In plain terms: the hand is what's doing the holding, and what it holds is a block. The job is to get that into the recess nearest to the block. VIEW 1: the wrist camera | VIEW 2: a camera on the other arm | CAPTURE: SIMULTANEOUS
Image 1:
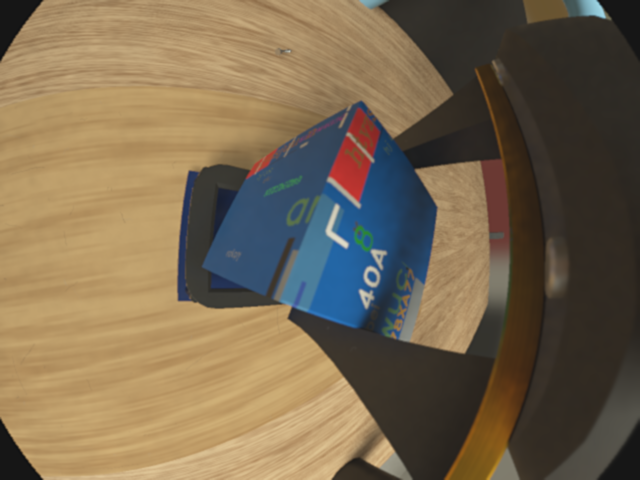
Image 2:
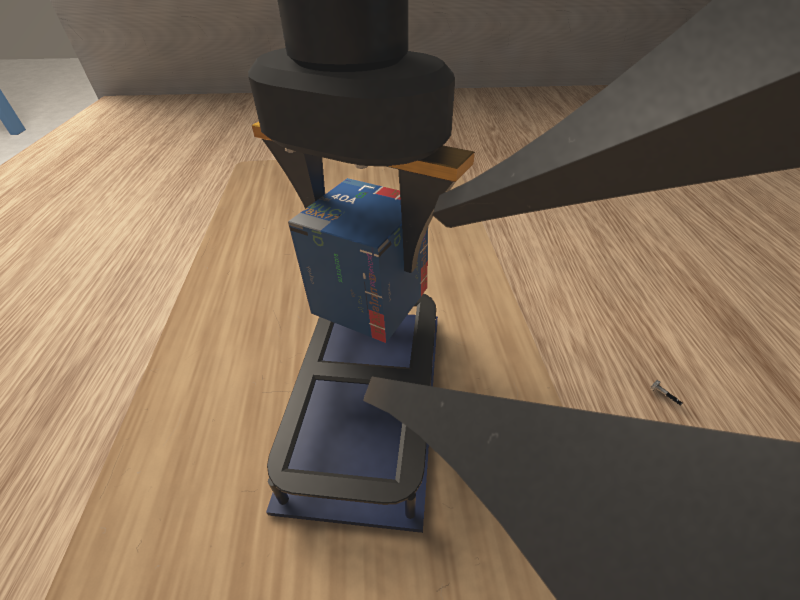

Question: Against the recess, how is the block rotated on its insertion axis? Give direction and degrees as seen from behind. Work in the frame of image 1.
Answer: Clockwise 22°
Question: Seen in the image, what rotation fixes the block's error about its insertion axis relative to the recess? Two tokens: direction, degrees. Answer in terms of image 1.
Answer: anticlockwise 22
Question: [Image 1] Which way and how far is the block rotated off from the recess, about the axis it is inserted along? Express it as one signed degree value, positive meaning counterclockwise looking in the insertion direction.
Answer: -22°
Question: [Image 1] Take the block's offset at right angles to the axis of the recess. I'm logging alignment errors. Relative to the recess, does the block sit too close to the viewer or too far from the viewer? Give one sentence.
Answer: It sits too close to the viewer.
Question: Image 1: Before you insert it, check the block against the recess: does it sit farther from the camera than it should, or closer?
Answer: Closer
